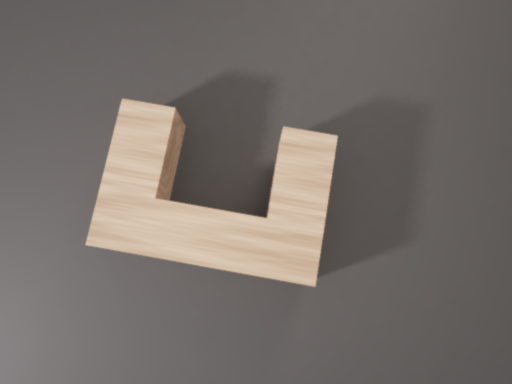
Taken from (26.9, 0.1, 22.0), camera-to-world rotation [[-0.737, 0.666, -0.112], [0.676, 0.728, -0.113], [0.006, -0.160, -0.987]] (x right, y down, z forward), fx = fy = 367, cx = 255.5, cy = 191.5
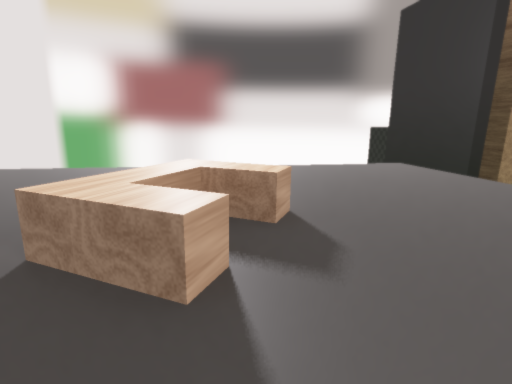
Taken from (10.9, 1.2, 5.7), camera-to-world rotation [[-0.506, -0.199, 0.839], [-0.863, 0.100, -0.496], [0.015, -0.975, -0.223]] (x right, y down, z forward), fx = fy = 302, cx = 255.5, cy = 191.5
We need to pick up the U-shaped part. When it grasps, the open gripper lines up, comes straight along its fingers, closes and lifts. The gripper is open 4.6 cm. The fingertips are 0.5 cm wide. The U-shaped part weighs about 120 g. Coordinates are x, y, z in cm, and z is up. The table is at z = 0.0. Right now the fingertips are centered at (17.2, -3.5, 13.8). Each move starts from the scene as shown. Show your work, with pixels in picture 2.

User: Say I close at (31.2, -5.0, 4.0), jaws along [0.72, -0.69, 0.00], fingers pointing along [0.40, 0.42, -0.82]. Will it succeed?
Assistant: Open fingertips: (164, 150) and (196, 145)
Their height above the table: 4.0 cm
Way in: clear.
Between the pads: nothing. They close 1.0 cm short of it.
Answer: No.

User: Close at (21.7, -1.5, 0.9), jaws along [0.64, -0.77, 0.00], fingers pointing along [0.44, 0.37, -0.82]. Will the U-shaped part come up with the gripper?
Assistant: Open fingertips: (125, 280) and (200, 231)
Their height above the table: 0.9 cm
Way in: clear.
The fingers overlap it by 2.7 cm from their tips.
Width at the pads: 2.9 cm
Once gripped, the pads press on it head-on.
Weight: about 120 g
Center of mass: (177, 201)
The pads can hold that.
Answer: Yes.

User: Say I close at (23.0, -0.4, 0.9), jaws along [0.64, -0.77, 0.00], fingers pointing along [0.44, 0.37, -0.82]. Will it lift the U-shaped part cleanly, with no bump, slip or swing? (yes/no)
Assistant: Open fingertips: (85, 272) and (169, 227)
Their height above the table: 0.9 cm
Way in: clear.
The fingers overlap it by 2.8 cm from their tips.
Width at the pads: 2.9 cm
Once gripped, the pads press on it head-on.
Weight: about 120 g
Center of mass: (177, 201)
The pads can hold that.
Answer: yes

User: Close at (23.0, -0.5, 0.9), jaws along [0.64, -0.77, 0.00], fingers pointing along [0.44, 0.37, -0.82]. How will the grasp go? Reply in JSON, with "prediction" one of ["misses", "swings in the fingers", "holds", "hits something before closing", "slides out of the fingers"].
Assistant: Open fingertips: (88, 271) and (171, 227)
Their height above the table: 0.9 cm
Way in: clear.
The fingers overlap it by 2.7 cm from their tips.
Width at the pads: 2.9 cm
Once gripped, the pads press on it head-on.
Weight: about 120 g
Center of mass: (177, 201)
The pads can hold that.
Answer: {"prediction": "holds"}
